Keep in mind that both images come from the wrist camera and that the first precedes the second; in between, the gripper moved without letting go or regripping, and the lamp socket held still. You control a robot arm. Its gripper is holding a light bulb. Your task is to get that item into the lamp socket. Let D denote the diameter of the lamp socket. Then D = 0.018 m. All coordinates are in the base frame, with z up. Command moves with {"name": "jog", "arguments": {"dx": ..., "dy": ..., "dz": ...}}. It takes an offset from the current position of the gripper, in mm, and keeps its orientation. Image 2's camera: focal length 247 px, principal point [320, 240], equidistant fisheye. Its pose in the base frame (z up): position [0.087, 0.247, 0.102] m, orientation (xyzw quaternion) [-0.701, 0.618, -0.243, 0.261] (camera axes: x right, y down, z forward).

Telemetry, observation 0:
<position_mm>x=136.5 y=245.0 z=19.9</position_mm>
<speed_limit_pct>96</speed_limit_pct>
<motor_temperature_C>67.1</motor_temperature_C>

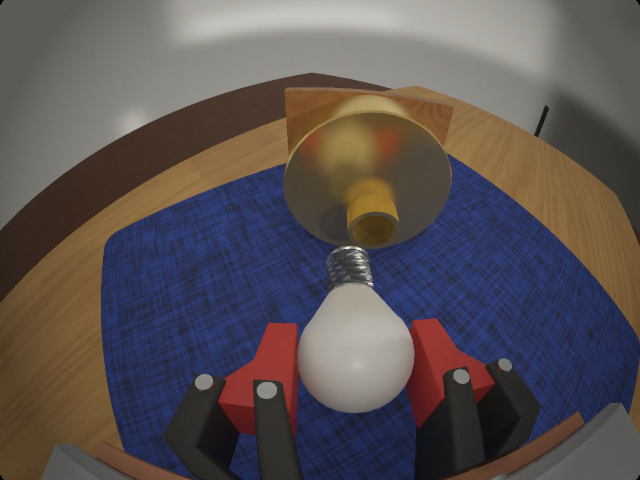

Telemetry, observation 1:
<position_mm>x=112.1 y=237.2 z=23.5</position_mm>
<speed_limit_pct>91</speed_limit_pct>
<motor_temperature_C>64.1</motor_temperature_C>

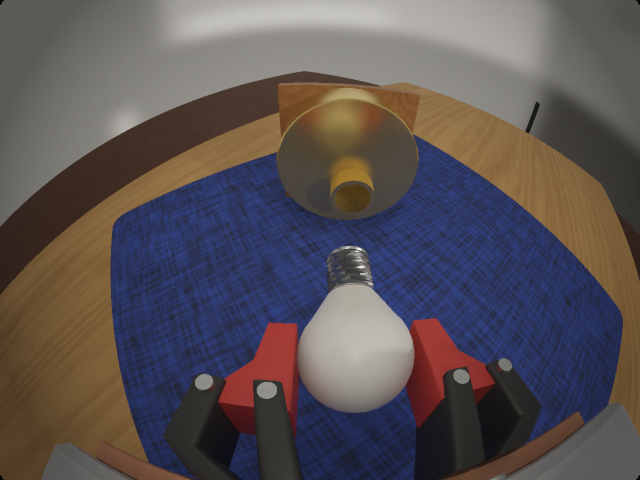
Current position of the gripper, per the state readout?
x=112.1 y=237.2 z=23.5

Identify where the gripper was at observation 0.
x=136.5 y=245.0 z=19.9
